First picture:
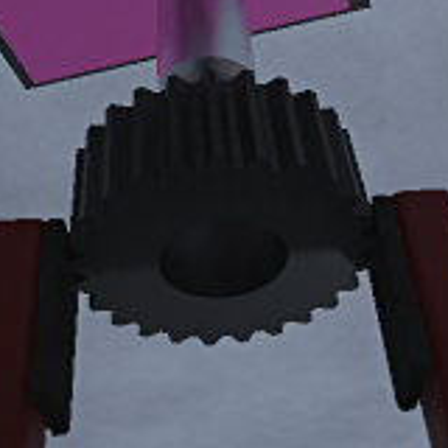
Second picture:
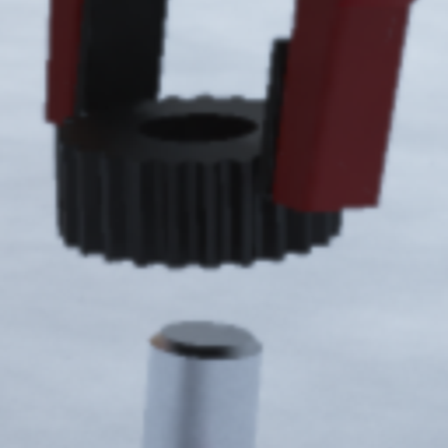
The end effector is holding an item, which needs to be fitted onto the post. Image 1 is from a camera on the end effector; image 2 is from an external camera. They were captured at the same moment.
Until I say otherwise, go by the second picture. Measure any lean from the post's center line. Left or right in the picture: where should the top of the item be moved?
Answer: Right
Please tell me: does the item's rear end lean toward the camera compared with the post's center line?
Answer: yes
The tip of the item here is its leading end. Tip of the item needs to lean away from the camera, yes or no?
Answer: No
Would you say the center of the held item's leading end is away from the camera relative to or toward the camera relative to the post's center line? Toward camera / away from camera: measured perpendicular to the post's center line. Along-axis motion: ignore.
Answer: toward
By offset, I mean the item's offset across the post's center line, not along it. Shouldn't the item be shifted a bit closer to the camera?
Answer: No
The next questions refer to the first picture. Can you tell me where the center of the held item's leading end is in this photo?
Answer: [214, 170]
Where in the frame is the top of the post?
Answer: [208, 97]
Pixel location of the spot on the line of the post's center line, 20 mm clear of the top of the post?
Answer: [219, 236]
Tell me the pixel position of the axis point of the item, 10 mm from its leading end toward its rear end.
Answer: [221, 244]
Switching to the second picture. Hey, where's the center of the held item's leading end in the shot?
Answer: [200, 229]
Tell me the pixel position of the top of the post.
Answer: [206, 333]
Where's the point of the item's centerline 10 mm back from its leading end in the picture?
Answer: [198, 144]
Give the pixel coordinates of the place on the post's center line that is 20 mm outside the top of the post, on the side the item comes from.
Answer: [218, 165]
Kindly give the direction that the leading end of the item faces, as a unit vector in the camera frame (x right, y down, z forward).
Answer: [0.01, 0.96, 0.27]
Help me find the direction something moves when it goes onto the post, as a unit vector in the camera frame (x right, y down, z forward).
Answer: [-0.08, 0.97, 0.22]
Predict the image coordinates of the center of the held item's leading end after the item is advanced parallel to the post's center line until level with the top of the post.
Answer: [192, 335]
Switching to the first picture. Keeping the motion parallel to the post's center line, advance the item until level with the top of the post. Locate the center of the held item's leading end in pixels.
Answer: [207, 87]
